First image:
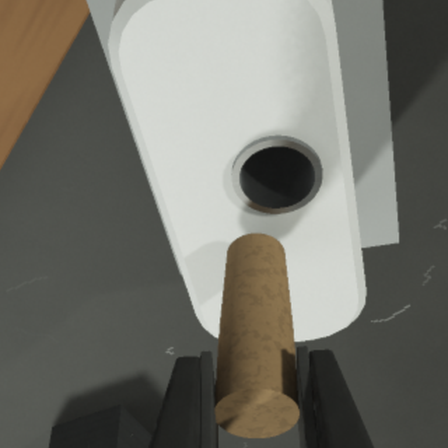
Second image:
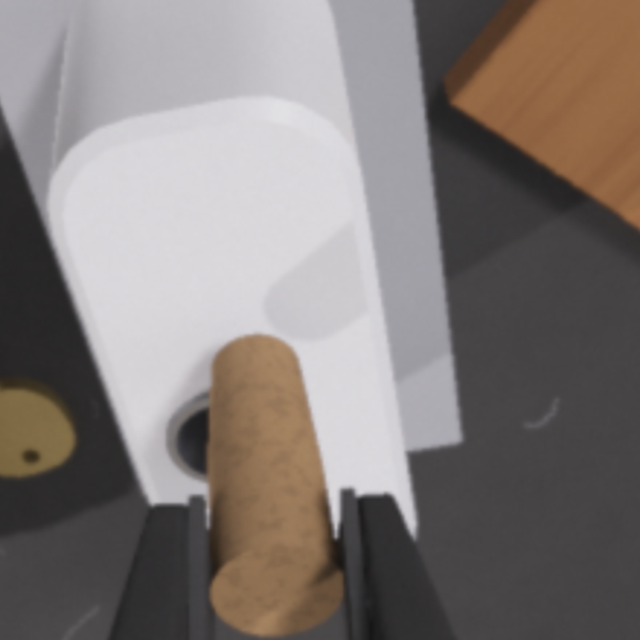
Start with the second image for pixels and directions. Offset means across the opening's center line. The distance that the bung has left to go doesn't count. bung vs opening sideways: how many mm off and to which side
4.0 mm, right
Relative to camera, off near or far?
Near
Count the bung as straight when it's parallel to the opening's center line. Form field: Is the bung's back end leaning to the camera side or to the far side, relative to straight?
The back end leans 2° to the camera side.
